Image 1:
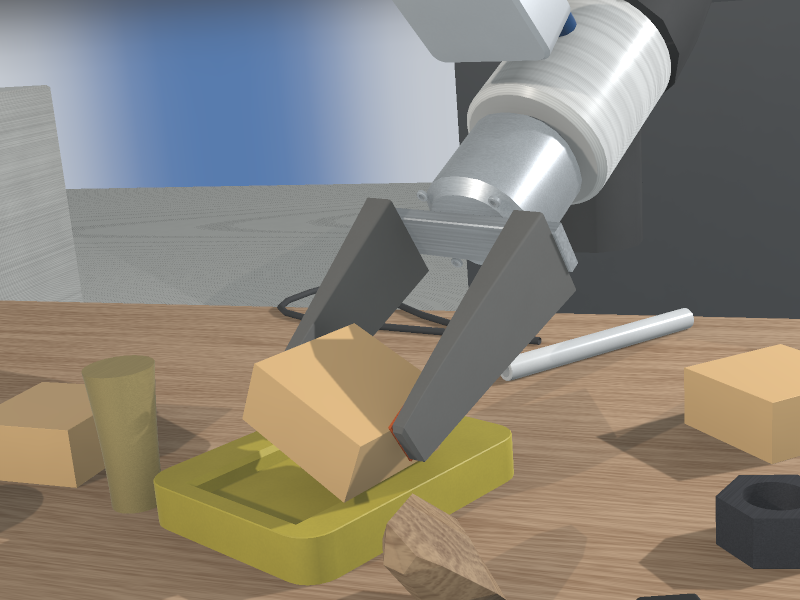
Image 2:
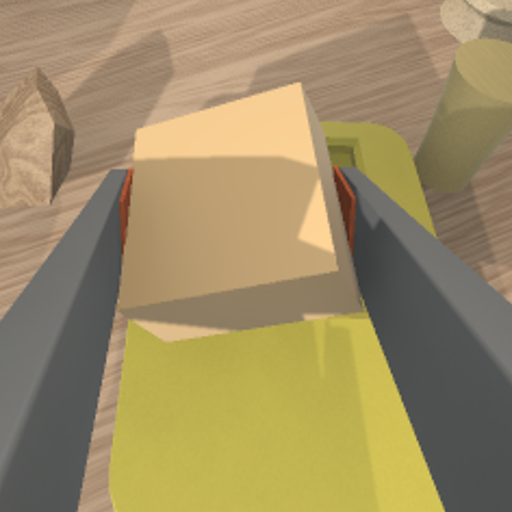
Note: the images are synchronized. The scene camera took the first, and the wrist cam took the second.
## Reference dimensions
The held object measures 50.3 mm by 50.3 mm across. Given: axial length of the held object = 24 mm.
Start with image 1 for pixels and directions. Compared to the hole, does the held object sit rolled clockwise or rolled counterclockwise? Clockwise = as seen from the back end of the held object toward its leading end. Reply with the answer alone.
Counterclockwise
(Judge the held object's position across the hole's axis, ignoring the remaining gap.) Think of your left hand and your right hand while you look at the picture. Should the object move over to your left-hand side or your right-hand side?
It should move over to the left-hand side.
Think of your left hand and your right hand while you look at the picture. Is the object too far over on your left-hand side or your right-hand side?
It's too far over on the right-hand side.
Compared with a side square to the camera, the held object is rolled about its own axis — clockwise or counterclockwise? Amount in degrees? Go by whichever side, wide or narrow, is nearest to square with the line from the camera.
34° clockwise
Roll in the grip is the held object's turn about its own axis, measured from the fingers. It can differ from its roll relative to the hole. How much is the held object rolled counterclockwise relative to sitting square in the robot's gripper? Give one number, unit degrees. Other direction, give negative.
0
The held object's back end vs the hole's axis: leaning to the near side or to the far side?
Near side
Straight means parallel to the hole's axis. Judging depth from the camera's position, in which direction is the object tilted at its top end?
Toward the camera's position
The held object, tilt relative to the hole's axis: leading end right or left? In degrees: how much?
16° left
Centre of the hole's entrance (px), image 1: [301, 472]
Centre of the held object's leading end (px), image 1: [342, 434]
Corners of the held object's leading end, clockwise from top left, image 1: [242, 419], [340, 375], [438, 449], [344, 503]
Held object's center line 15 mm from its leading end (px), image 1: [351, 401]
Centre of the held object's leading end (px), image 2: [251, 228]
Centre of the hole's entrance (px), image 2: [280, 213]
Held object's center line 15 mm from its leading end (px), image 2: [230, 203]
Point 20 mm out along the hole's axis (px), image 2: [288, 178]
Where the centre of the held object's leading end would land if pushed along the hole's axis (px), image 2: [247, 248]
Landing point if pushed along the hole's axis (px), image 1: [345, 468]
